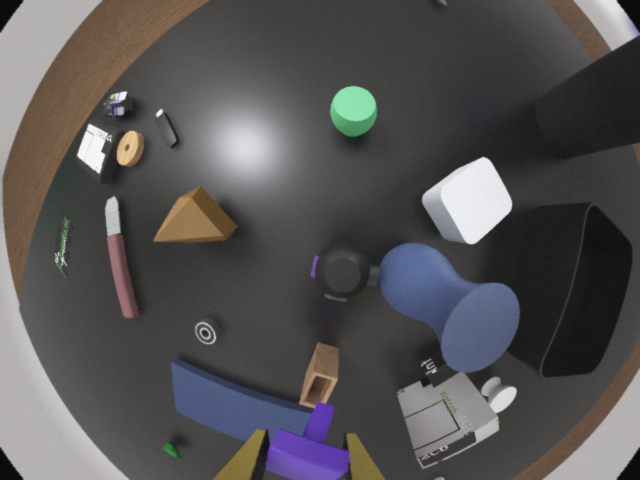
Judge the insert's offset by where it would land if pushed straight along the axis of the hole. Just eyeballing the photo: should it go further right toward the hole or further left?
It should go further left.
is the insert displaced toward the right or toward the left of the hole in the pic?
toward the right
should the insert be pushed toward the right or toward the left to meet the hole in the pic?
toward the left
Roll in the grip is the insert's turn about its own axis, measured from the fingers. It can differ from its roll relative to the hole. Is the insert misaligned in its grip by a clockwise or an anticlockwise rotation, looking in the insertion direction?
Clockwise
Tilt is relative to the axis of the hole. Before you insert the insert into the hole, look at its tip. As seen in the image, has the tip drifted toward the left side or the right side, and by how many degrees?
The right side, 9 degrees
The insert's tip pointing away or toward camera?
toward
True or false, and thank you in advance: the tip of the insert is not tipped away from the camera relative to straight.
True
